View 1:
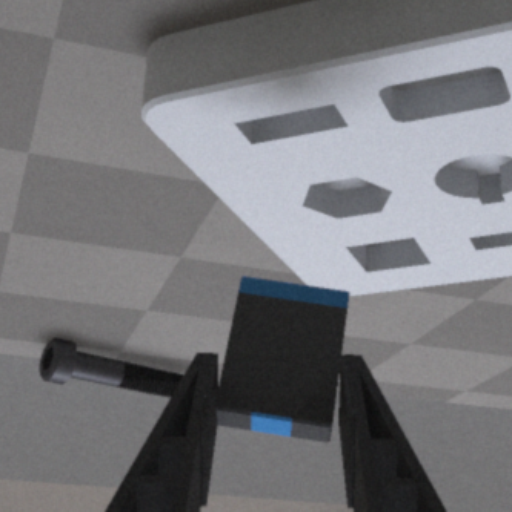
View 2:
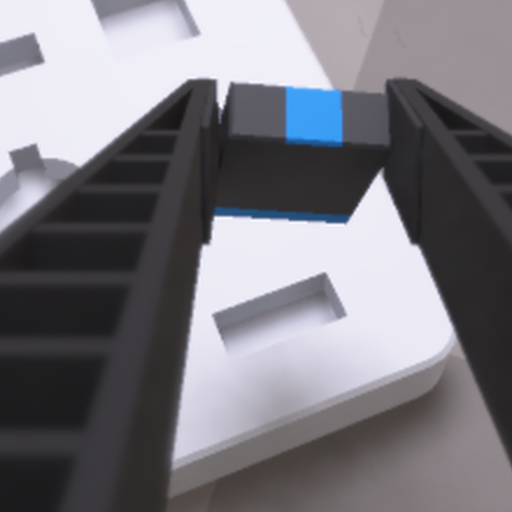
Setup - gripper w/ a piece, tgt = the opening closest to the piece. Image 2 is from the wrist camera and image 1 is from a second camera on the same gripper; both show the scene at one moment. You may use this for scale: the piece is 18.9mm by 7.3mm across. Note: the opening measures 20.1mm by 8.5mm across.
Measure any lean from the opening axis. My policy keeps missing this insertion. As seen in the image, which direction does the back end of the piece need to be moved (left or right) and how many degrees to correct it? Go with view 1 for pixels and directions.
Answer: Right, 8 degrees
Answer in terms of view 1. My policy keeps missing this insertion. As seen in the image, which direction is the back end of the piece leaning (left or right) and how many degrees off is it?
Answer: Left, 8 degrees
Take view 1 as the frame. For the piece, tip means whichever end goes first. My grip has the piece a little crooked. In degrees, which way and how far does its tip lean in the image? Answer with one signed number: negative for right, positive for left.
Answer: -8°
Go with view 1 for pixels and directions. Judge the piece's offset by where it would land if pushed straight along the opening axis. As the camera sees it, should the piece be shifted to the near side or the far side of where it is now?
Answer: the near side
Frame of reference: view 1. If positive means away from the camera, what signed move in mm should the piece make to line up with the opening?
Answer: -3.0 mm
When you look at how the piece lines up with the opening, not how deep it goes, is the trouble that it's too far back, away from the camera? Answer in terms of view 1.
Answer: Yes
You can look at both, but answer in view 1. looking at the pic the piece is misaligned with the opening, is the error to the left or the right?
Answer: to the right
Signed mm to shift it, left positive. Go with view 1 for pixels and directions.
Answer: 1.0 mm
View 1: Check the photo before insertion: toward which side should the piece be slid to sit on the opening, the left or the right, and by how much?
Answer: The left, 1.0 mm
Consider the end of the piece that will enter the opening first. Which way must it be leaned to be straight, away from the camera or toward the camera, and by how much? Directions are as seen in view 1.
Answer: Toward the camera, 8°
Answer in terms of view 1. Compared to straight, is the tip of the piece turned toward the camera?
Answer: No
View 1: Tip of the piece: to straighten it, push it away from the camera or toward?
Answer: Toward
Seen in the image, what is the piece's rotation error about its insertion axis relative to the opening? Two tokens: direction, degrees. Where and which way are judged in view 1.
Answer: clockwise 22
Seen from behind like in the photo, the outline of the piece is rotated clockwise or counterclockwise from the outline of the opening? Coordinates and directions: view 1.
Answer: clockwise
